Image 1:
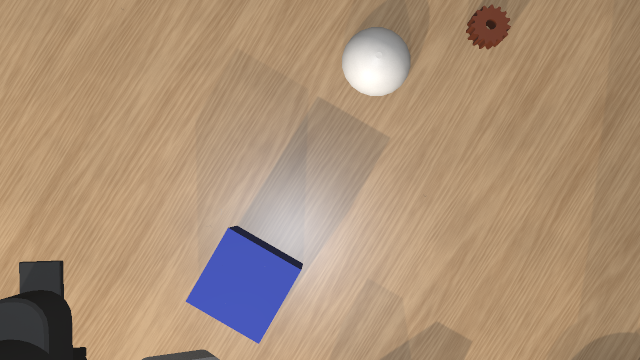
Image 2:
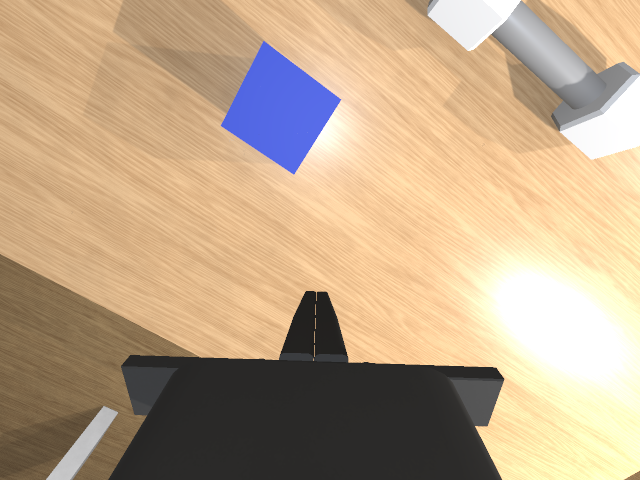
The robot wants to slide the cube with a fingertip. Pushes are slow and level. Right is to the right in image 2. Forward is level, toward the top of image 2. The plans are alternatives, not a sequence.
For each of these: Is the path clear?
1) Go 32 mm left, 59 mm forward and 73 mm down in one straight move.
Yes.
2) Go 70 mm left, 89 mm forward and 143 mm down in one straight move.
No.
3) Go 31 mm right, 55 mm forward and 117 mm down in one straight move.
Yes.
